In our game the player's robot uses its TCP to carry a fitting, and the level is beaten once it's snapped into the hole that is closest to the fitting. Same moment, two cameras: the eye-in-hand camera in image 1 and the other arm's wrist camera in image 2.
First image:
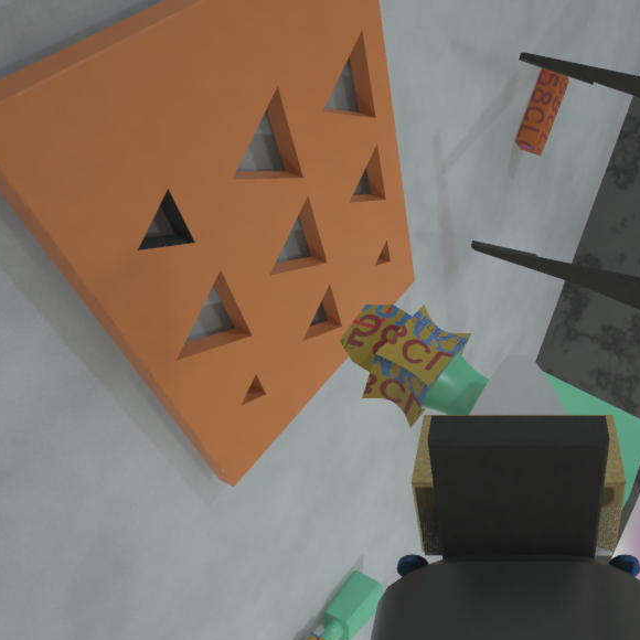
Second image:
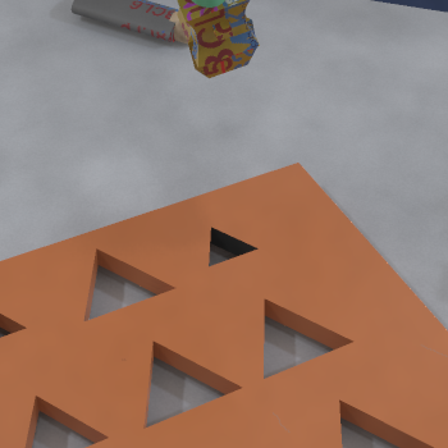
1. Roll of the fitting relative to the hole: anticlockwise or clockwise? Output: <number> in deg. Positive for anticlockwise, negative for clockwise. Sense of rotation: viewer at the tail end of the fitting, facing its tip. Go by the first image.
-13.2
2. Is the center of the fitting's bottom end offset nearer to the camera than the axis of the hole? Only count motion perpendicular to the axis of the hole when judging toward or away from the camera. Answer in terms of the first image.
yes
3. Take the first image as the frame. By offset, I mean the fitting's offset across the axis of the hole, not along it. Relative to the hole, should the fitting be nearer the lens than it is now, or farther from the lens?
Farther
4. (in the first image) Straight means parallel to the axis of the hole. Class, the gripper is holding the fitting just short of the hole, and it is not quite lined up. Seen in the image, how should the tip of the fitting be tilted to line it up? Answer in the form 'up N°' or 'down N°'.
down 8.0°
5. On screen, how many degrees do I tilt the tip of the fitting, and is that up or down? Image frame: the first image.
8.0°, down
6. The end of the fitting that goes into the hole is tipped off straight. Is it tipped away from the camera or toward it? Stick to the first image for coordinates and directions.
toward
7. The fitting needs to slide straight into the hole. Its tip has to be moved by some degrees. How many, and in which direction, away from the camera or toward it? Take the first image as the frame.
12.7 degrees, away from the camera.
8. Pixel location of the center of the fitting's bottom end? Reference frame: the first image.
(354, 326)
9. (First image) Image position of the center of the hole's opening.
(167, 227)
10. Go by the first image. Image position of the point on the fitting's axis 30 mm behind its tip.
(459, 391)
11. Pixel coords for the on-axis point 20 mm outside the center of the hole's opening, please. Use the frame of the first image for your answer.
(225, 252)
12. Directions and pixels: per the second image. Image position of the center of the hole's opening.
(226, 247)
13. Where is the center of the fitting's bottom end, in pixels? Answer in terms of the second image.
(225, 64)
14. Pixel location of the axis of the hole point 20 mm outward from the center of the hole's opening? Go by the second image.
(228, 200)
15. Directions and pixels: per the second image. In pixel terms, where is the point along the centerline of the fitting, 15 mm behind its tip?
(214, 16)
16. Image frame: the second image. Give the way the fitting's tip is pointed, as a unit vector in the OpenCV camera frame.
[0.20, 0.49, 0.85]
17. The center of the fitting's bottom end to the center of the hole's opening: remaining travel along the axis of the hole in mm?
63.8 mm
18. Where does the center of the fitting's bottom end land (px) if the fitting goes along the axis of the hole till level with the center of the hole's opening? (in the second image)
(217, 238)
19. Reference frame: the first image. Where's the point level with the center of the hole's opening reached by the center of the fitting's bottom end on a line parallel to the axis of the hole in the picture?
(155, 240)
